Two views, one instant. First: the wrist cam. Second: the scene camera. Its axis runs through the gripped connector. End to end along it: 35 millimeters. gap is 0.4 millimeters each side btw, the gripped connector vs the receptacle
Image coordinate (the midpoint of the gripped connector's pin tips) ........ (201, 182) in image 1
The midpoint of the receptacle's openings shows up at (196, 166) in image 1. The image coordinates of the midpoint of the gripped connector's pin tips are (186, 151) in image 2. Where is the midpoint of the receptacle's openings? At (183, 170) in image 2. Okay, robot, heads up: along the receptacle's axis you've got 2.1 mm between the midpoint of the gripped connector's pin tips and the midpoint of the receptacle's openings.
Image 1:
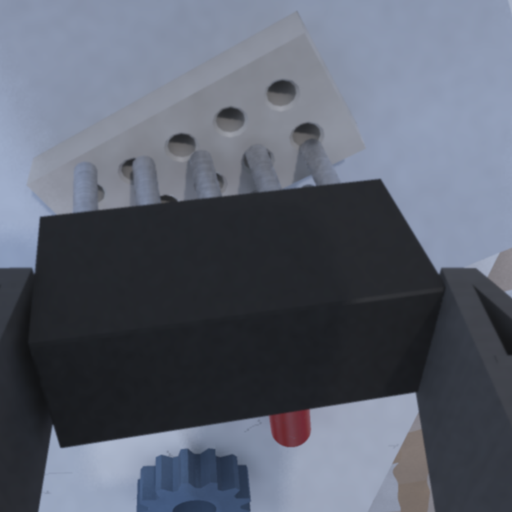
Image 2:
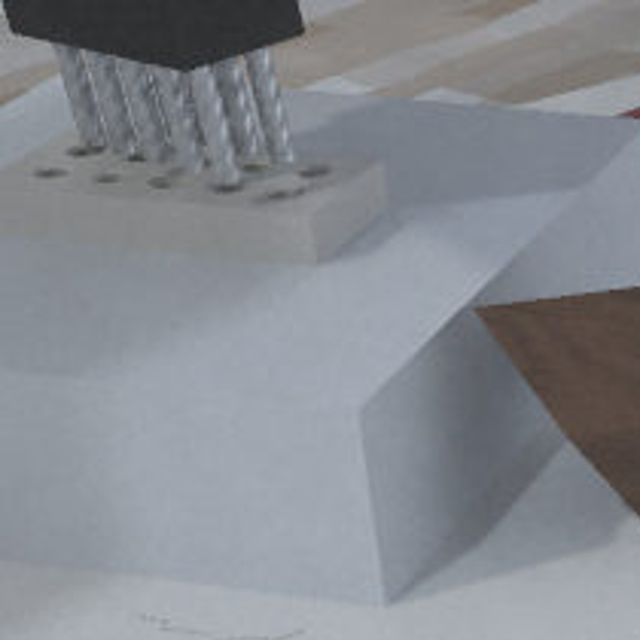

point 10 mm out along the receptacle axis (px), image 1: (199, 211)
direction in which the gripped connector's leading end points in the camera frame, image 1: [-0.17, -0.61, 0.77]
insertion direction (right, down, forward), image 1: [-0.08, -0.65, 0.75]
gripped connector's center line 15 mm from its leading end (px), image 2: (154, 33)
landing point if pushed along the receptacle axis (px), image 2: (189, 167)
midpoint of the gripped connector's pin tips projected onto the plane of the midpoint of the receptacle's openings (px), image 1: (201, 173)
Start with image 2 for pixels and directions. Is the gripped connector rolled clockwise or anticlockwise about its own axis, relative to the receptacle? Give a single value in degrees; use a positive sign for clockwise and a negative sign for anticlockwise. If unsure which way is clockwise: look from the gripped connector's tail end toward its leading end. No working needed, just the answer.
29
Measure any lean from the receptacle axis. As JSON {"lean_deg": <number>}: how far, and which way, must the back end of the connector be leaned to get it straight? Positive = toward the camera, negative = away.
{"lean_deg": 4}
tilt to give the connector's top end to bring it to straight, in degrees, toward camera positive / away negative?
+4°
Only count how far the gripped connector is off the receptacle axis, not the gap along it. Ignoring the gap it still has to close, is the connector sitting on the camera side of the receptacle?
No
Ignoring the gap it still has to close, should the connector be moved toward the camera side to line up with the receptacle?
Yes
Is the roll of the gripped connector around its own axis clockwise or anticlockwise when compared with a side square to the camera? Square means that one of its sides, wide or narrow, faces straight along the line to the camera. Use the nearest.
anticlockwise
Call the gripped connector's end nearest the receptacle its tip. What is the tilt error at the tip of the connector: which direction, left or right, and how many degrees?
Right, 5°
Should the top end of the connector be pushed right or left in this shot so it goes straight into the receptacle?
Right.
